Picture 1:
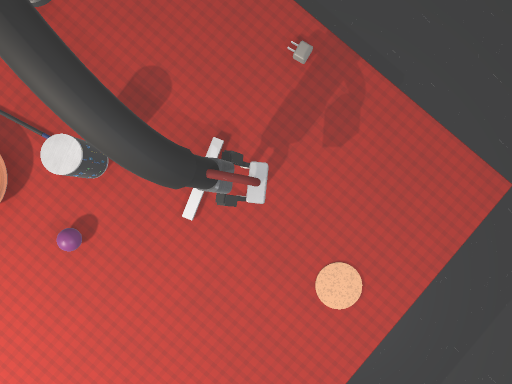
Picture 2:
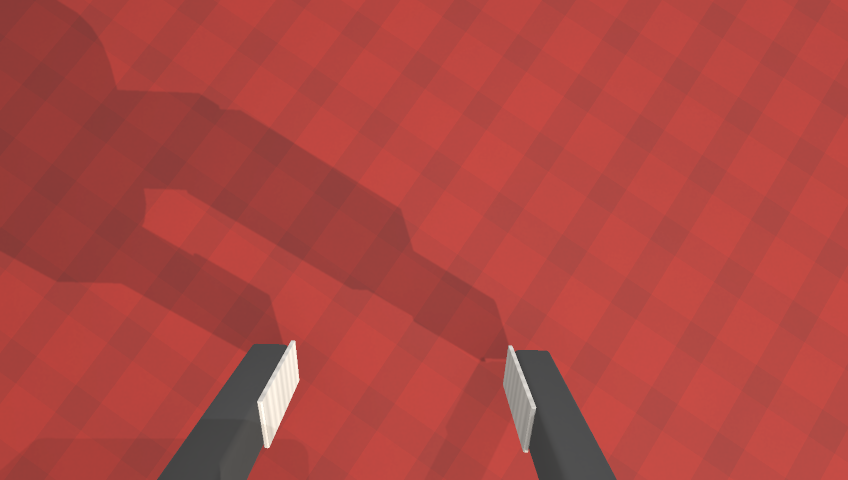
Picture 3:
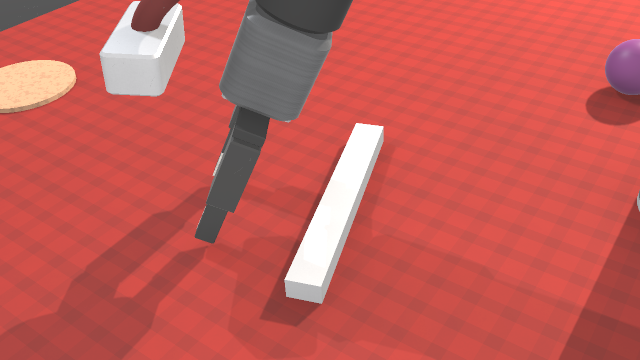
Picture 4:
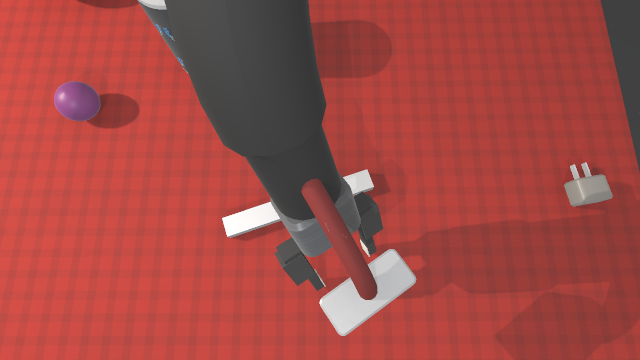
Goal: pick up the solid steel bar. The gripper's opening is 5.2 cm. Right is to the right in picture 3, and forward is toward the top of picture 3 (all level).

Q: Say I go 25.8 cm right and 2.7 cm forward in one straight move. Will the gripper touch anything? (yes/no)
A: yes
